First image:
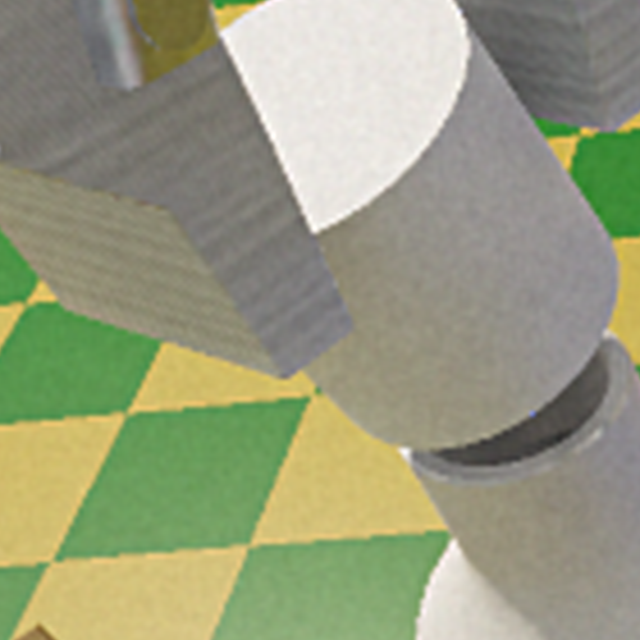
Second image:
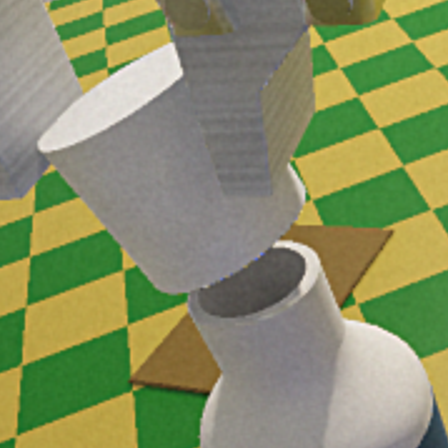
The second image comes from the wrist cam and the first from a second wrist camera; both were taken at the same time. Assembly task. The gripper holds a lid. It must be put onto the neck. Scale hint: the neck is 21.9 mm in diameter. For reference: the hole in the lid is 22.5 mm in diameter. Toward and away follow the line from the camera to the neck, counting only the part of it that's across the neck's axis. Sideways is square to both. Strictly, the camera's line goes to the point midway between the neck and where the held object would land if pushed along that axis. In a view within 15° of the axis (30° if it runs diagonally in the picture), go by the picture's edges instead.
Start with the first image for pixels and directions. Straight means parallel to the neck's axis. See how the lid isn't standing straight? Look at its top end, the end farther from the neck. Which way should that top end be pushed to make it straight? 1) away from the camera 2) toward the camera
1

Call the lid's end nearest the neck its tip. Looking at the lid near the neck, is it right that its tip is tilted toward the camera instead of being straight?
No
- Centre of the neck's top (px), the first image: x=513, y=394
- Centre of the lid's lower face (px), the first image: x=475, y=319
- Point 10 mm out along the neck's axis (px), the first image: x=468, y=305
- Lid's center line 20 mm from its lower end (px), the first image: x=334, y=148
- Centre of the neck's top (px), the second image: x=252, y=280
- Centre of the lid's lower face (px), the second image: x=230, y=235
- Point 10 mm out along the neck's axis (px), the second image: x=226, y=227
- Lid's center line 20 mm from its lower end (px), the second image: x=143, y=118
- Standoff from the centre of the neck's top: 8.6 mm
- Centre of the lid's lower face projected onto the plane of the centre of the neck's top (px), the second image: x=251, y=280
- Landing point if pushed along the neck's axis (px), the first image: x=513, y=394

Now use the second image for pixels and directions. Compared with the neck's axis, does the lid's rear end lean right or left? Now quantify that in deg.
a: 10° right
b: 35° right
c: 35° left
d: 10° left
d

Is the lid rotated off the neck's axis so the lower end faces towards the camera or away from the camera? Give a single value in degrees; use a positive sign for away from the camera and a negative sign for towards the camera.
-7
